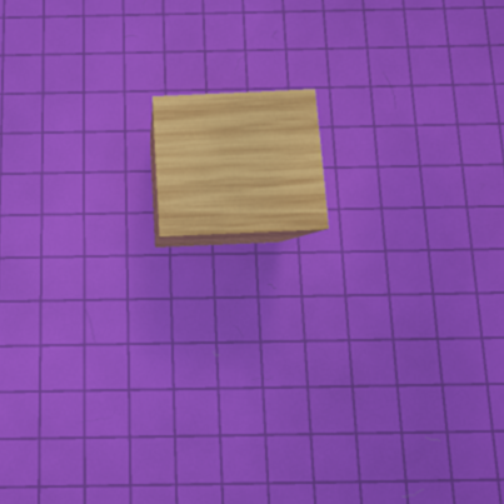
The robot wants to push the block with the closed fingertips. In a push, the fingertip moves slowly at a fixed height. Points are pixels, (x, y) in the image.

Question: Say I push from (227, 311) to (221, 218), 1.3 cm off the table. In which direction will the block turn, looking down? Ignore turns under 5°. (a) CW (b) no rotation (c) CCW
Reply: b
